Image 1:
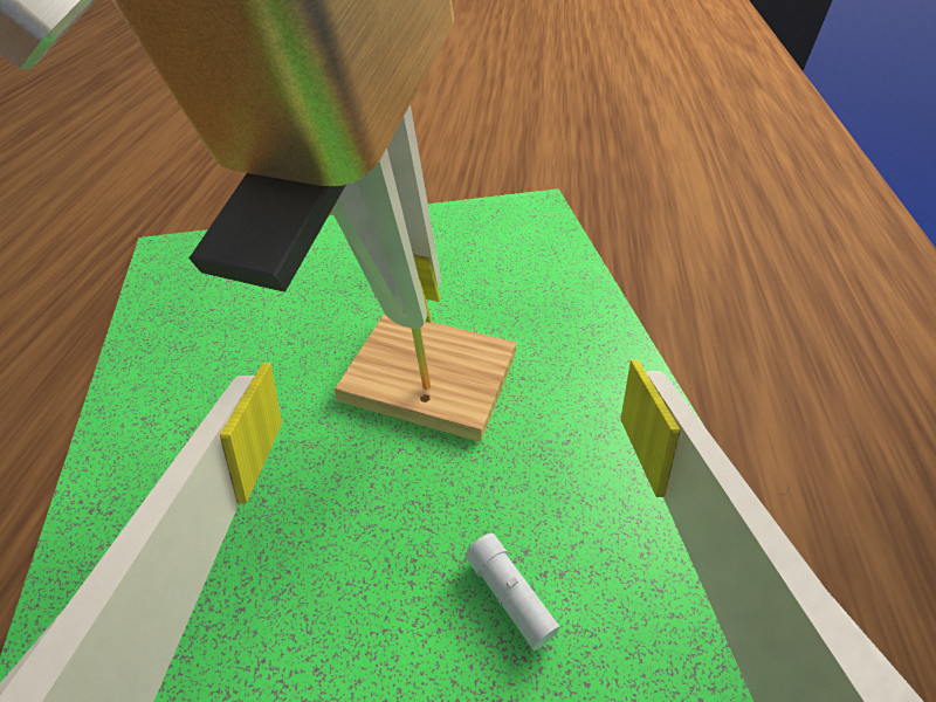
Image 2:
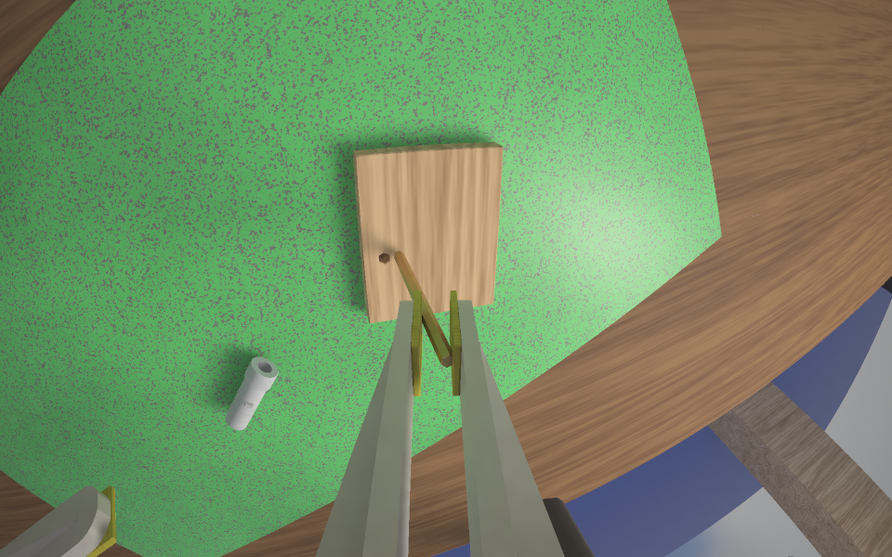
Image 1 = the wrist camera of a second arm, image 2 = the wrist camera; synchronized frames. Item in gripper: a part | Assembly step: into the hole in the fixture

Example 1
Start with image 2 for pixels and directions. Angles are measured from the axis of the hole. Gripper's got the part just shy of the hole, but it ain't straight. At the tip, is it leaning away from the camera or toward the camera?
Away
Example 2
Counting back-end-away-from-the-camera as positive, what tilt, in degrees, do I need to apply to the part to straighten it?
3.6 degrees
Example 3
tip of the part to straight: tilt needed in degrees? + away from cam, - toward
-3.6°
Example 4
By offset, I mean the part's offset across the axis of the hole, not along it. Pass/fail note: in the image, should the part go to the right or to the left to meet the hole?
To the left
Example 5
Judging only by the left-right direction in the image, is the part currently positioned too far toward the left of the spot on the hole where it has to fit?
No
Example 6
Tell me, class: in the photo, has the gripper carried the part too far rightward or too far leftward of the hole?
It has carried it too far rightward.
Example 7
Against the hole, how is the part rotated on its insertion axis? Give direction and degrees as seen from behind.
Clockwise 9.7°
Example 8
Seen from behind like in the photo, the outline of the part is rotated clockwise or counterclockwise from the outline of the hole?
clockwise
